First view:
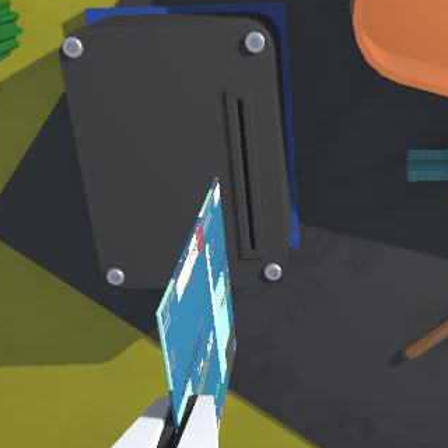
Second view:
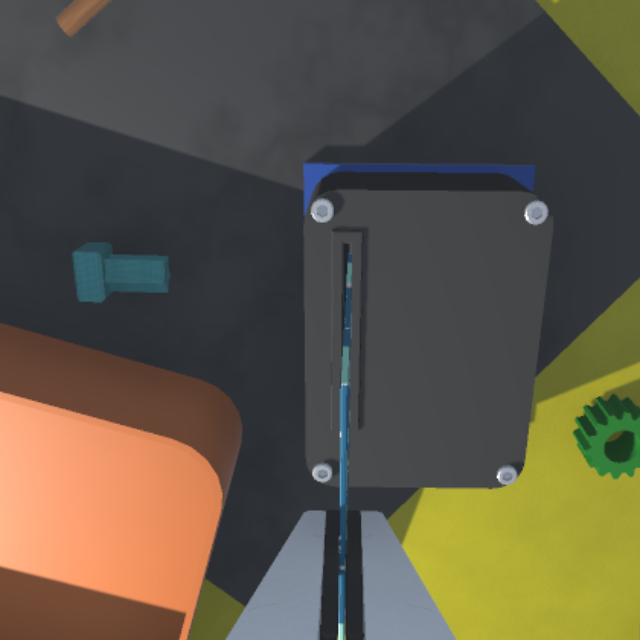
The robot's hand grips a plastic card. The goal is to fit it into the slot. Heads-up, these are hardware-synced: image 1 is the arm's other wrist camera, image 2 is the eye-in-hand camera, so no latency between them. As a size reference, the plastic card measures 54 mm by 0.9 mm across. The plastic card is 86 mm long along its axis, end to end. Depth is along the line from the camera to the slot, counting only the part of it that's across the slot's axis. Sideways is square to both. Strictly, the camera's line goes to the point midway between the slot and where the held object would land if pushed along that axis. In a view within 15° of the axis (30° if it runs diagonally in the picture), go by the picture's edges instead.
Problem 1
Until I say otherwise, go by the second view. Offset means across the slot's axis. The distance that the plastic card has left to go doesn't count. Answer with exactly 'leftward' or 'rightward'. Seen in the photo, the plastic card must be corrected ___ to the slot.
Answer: leftward
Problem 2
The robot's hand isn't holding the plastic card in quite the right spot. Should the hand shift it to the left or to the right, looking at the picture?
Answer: It should shift it to the left.
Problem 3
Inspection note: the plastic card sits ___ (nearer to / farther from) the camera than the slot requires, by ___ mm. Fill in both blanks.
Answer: Nearer to, 9.3 mm
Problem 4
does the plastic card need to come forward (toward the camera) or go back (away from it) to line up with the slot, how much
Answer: back, 9.3 mm
